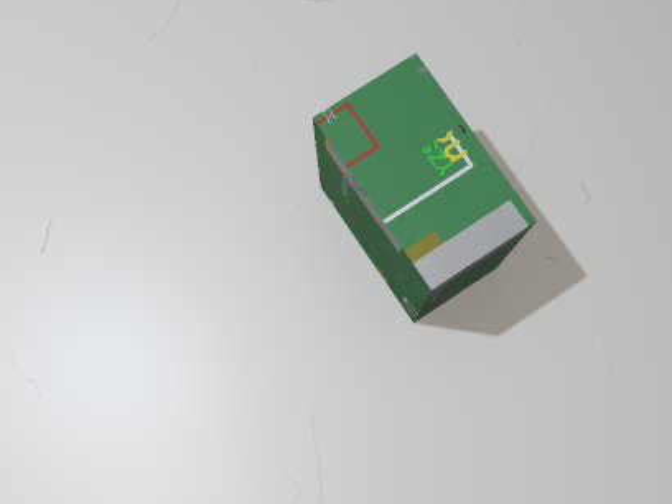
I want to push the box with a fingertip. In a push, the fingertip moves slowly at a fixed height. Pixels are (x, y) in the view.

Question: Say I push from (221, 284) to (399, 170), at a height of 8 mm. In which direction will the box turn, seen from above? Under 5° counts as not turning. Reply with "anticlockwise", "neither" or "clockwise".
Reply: clockwise
